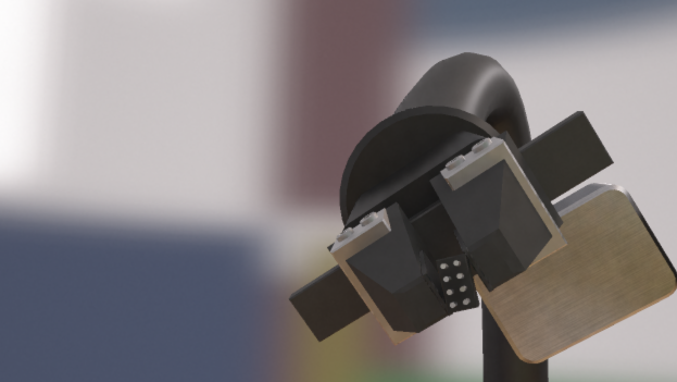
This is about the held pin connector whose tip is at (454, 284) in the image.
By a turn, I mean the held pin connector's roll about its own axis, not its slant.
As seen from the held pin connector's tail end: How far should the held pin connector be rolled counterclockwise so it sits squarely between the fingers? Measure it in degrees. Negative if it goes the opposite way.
-18
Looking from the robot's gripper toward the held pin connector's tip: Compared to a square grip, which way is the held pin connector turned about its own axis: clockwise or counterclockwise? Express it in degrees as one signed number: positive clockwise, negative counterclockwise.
-18
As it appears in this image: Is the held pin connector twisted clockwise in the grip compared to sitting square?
Yes
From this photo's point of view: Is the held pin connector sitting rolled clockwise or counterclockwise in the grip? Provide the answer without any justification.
Clockwise
